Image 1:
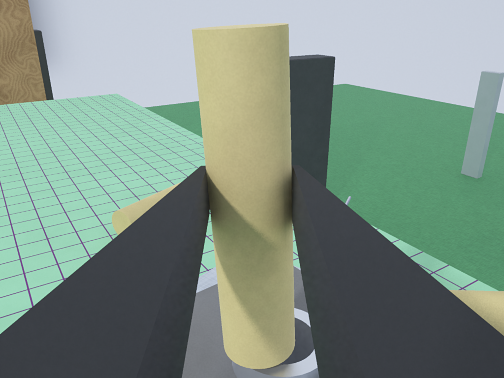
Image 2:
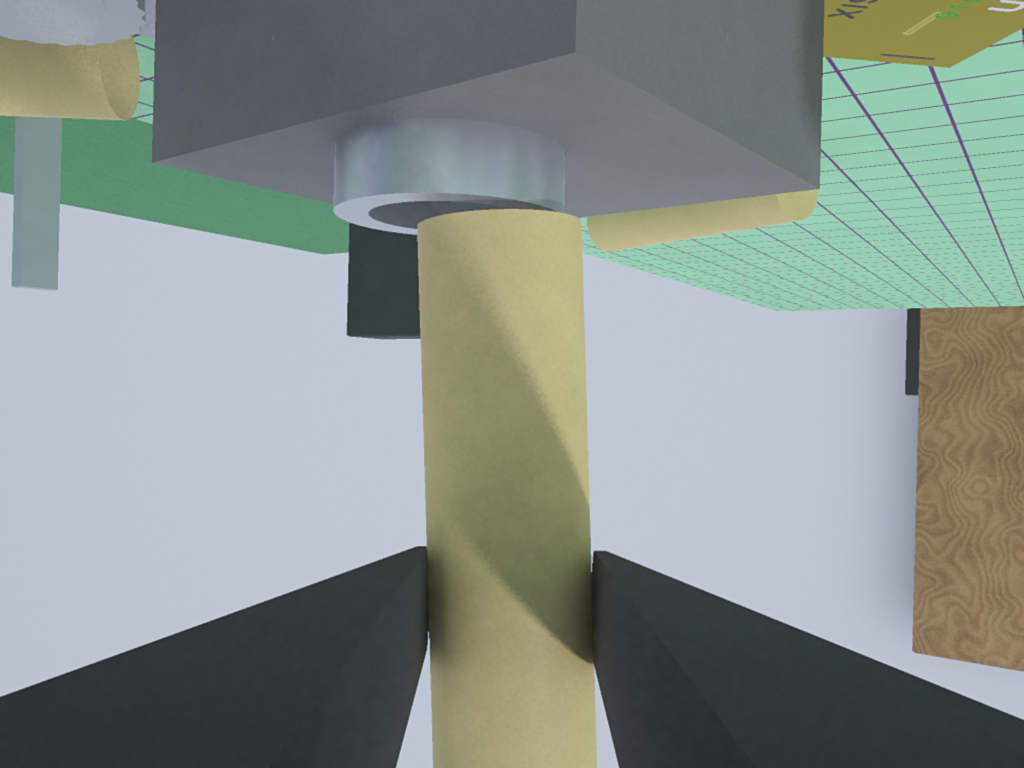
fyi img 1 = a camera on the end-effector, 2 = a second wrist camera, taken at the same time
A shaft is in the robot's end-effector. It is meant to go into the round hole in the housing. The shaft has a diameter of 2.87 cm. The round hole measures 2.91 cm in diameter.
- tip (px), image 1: x=259, y=341
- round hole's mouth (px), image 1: x=280, y=337
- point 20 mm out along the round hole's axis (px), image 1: x=282, y=298
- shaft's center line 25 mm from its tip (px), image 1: x=256, y=290
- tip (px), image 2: x=499, y=225
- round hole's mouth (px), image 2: x=449, y=217
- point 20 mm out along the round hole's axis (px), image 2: x=447, y=328
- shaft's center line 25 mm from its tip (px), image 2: x=503, y=368
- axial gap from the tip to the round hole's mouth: 1.9 mm
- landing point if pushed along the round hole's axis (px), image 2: x=499, y=214
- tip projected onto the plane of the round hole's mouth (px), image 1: x=259, y=345
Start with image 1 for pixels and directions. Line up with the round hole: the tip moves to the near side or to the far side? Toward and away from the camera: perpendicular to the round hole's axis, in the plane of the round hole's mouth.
far side
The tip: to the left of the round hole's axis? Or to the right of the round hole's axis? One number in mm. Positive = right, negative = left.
-8.8
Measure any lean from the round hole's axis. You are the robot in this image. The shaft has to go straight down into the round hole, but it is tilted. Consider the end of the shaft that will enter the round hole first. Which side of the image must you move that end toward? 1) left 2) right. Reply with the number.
1
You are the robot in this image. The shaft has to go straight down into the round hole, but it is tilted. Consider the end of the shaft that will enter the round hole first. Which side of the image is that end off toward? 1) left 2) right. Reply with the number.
2
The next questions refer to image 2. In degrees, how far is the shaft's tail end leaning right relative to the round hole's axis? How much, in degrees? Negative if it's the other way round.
3
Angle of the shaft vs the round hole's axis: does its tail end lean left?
no
